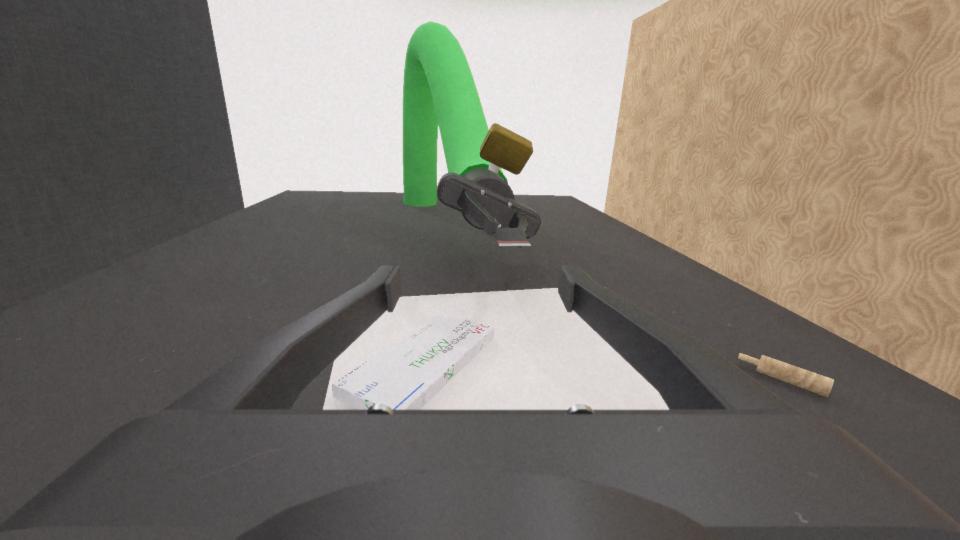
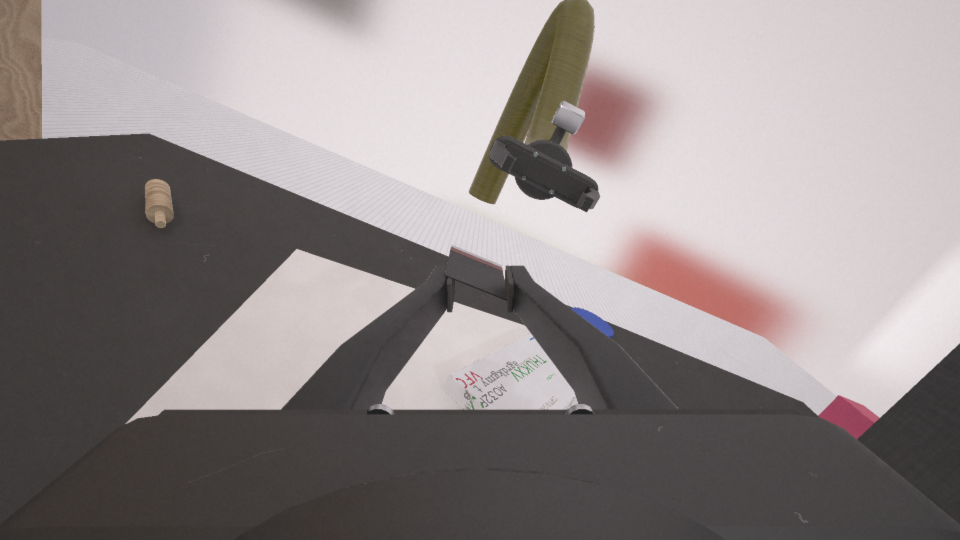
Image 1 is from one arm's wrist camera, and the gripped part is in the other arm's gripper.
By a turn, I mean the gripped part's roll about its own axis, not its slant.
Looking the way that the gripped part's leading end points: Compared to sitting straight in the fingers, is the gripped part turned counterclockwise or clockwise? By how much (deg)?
Clockwise, 23.3°

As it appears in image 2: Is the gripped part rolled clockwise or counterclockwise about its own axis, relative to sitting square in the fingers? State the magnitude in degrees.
Clockwise, 23.3°
